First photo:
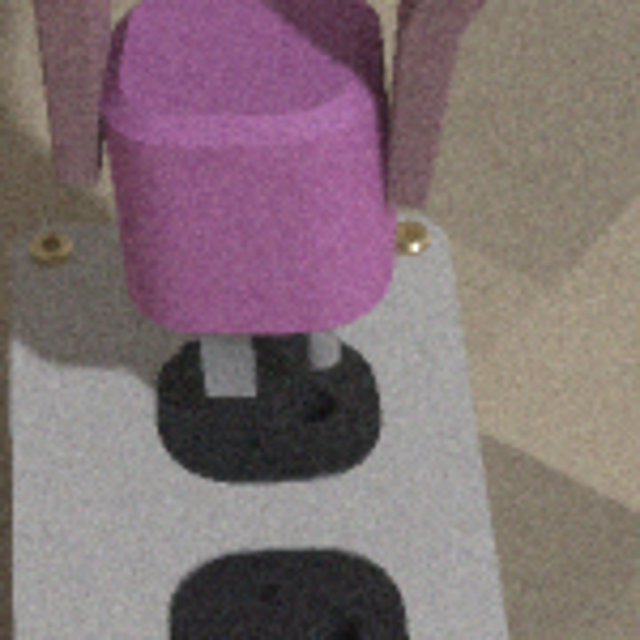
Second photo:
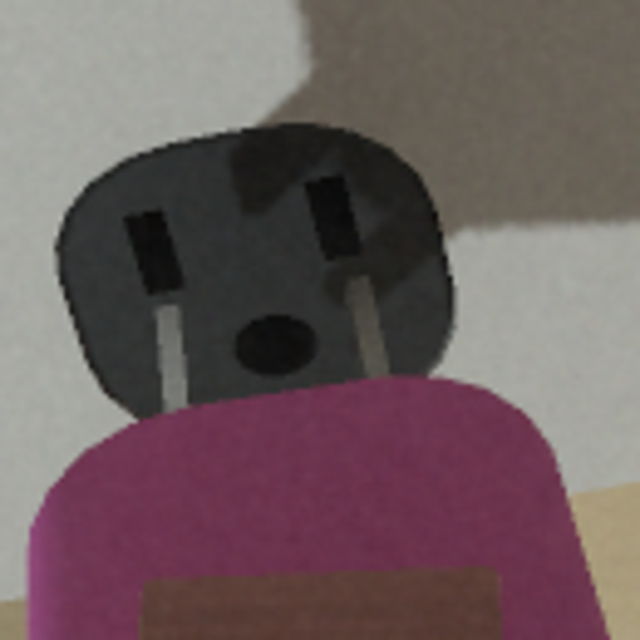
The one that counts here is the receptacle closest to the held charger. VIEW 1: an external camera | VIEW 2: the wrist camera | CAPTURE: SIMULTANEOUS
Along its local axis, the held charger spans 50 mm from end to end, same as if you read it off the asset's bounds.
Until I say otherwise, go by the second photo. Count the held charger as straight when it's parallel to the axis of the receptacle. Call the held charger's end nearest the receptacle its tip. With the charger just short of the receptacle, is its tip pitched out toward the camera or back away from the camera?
Back away from the camera
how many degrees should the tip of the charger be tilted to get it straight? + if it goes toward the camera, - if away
+7°
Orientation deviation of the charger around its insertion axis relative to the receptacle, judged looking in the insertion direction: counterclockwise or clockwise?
clockwise
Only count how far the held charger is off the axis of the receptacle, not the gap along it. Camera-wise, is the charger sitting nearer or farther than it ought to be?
farther
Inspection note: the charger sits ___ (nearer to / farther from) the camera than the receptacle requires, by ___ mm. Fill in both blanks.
Farther from, 1 mm
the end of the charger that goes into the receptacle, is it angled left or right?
left
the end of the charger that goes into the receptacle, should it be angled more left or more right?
right
